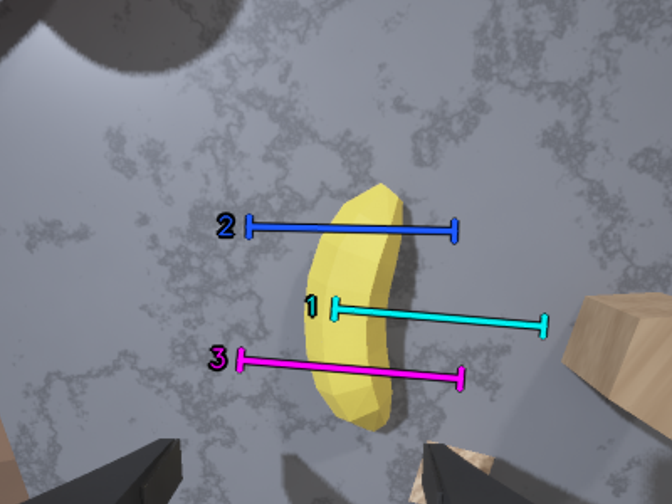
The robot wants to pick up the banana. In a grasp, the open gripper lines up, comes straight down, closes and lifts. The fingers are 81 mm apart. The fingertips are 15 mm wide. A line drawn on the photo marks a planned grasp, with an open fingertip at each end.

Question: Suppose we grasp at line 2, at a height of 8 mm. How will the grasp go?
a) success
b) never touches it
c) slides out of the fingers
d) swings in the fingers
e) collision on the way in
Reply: a
